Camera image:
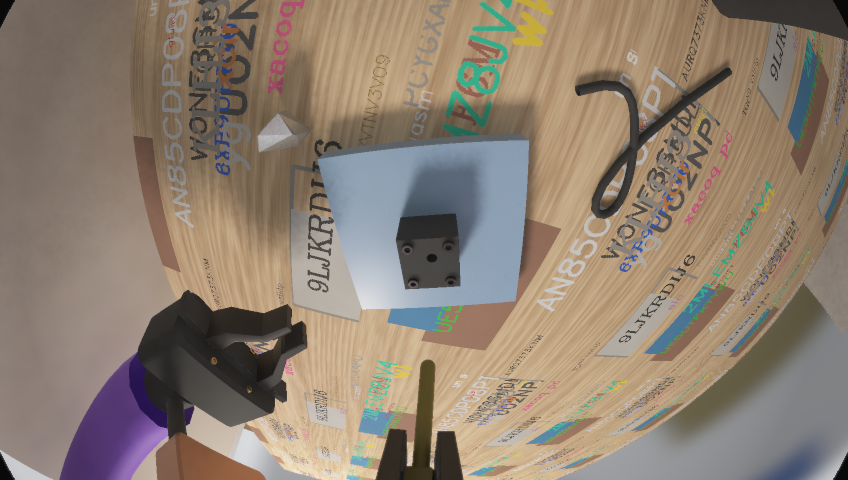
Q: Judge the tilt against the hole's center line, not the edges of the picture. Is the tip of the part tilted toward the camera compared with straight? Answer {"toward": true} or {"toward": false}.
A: {"toward": true}
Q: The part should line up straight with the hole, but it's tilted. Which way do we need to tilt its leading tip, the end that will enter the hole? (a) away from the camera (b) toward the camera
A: a
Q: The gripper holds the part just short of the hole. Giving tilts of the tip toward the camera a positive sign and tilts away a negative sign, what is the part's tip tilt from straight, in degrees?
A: +7°
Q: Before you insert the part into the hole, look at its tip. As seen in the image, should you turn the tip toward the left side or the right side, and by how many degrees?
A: The left side, 2 degrees
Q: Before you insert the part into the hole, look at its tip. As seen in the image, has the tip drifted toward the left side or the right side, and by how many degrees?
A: The right side, 2 degrees
